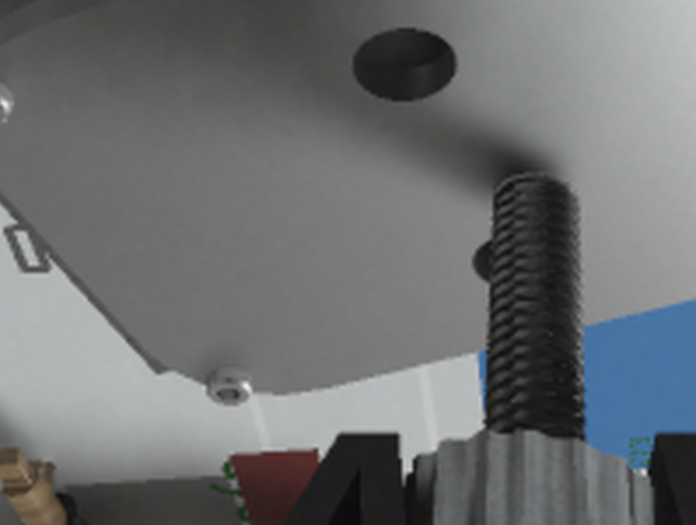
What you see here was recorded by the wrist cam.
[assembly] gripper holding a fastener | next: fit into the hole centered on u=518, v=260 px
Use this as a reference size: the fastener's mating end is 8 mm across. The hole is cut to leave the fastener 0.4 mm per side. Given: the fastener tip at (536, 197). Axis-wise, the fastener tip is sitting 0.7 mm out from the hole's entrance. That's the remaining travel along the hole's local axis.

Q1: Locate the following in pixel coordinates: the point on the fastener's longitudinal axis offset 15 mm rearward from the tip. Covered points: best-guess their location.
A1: (535, 354)
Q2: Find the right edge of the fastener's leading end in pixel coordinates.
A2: (579, 198)
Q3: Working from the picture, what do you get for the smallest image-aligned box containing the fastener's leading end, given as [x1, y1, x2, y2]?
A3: [493, 169, 579, 224]
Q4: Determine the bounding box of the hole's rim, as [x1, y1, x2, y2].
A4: [472, 232, 564, 288]
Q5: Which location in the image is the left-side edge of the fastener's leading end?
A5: (493, 197)
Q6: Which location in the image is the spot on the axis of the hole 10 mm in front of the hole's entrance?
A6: (533, 361)
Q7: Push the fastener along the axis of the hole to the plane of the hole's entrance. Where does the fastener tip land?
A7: (535, 191)
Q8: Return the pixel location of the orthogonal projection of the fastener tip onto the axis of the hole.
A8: (519, 267)
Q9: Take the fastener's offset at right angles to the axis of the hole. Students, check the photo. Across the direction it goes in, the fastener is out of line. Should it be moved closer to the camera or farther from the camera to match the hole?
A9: Farther
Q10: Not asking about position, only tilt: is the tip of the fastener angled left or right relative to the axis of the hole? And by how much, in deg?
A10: 8.6° right
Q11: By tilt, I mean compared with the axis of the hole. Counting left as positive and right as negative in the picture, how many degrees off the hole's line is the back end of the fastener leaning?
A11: 8.6°
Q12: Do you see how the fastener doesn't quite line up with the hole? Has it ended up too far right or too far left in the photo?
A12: It's ended up too far right.
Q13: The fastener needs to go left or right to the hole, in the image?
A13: Left
